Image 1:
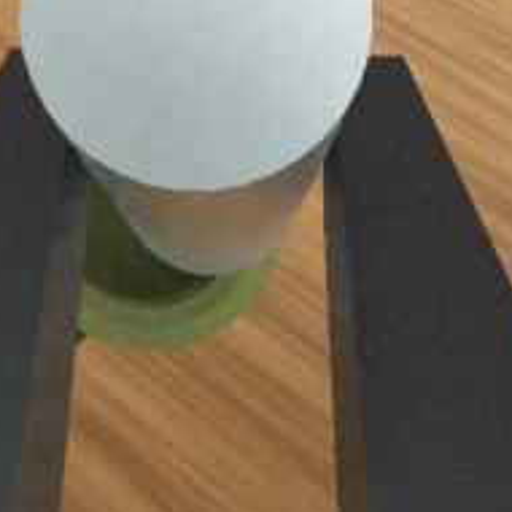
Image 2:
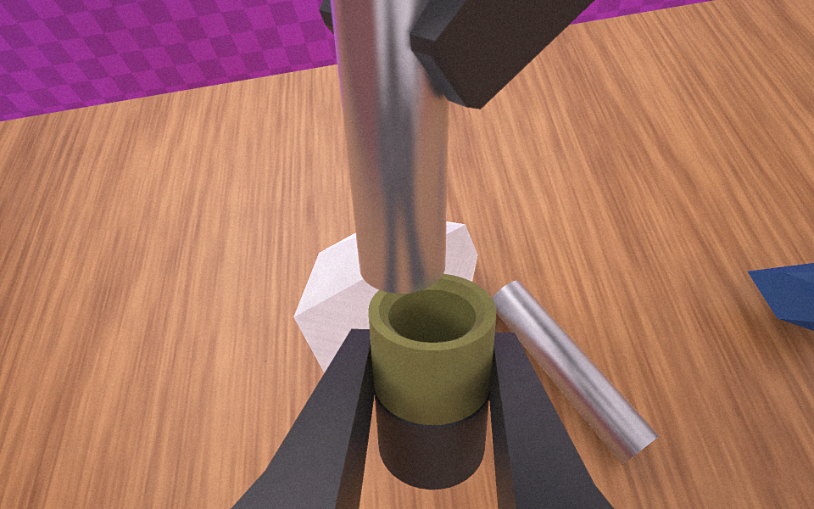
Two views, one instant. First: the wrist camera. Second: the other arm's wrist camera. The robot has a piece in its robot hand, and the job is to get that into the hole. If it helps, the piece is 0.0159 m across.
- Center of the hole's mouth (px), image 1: (150, 213)
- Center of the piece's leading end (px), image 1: (211, 180)
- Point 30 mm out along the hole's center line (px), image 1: (162, 209)
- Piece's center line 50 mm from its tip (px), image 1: (202, 90)
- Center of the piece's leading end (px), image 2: (402, 265)
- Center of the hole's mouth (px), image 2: (431, 307)
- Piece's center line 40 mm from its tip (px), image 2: (392, 37)
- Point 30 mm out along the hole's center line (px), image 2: (432, 156)
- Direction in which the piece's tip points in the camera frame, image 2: [0.03, 0.80, 0.60]
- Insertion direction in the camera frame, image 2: [0.02, 0.86, 0.51]
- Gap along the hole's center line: 8.4 mm
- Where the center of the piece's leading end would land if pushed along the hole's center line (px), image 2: (403, 301)
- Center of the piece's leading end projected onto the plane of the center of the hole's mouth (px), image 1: (205, 183)

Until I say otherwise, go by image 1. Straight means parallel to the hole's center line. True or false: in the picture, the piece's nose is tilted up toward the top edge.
False

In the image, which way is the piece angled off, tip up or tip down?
Tip down

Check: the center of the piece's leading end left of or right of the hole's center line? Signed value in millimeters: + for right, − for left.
5.1

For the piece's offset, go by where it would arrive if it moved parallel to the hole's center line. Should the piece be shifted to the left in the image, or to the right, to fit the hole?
It should be shifted to the left.

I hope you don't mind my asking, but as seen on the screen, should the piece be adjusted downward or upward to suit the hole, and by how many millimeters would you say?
Downward, 2.7 mm

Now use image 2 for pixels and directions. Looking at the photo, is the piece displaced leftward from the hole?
Yes

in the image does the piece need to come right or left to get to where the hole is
right

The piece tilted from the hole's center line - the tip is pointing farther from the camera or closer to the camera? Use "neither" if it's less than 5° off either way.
Farther

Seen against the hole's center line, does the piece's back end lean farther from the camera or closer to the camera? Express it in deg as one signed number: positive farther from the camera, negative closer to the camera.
-6
